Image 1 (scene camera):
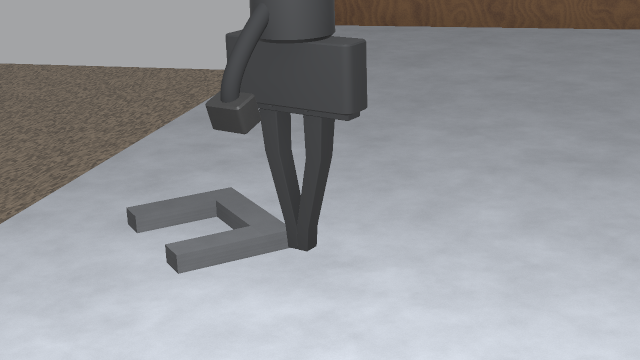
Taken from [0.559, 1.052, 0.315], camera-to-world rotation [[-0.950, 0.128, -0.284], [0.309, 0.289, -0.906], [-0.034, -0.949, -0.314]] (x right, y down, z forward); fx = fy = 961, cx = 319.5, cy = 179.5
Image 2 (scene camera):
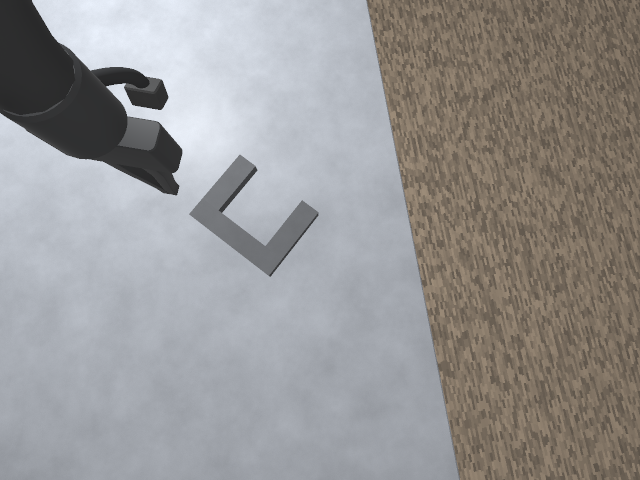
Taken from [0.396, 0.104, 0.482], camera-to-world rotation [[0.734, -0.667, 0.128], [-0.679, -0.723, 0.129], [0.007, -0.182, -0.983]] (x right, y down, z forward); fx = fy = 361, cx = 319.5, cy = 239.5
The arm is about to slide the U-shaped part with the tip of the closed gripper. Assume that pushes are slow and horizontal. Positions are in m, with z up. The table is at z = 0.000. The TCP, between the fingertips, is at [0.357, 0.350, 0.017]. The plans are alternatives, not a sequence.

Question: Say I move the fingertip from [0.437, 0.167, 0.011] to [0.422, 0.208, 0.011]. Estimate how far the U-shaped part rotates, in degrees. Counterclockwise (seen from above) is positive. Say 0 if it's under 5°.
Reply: 0

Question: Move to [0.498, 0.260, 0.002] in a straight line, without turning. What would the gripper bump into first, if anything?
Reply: The U-shaped part

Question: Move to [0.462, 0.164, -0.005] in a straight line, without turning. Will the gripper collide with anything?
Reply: Yes.

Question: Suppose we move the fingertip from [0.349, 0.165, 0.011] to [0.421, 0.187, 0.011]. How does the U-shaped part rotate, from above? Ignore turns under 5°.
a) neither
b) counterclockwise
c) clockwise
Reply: b

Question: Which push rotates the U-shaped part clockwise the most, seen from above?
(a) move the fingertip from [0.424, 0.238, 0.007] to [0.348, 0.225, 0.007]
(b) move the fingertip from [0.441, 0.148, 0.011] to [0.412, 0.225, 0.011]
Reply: (a)
